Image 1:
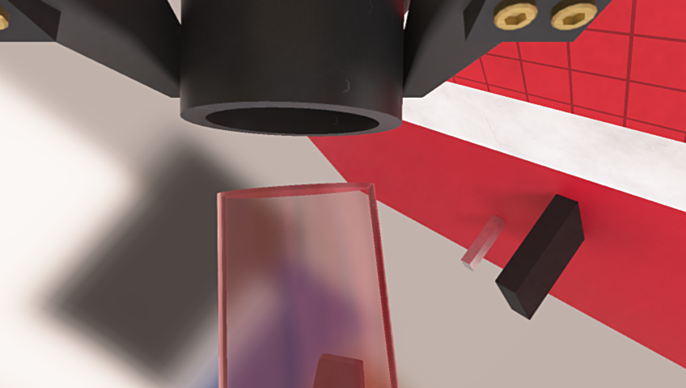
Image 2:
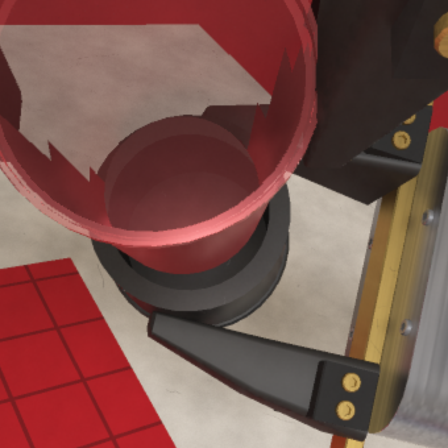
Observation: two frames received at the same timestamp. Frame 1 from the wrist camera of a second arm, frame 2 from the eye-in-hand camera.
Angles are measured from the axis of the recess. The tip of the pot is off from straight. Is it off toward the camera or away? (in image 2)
away
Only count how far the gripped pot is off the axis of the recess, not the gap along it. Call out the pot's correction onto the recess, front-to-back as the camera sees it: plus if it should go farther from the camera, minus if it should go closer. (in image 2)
+1.0 mm
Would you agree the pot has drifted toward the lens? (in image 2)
Yes
